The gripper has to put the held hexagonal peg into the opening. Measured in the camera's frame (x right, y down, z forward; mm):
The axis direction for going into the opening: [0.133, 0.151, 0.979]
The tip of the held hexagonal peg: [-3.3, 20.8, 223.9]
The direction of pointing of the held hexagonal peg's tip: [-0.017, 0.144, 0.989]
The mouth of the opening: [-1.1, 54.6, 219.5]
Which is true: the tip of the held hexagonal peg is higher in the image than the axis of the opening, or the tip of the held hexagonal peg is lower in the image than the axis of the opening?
Higher
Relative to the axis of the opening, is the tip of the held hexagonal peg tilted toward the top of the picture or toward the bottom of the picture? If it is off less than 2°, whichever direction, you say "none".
none
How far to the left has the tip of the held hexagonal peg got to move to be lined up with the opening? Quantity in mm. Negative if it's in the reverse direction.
-2.1
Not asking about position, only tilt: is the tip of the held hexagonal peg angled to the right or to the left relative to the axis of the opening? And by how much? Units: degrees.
9° left
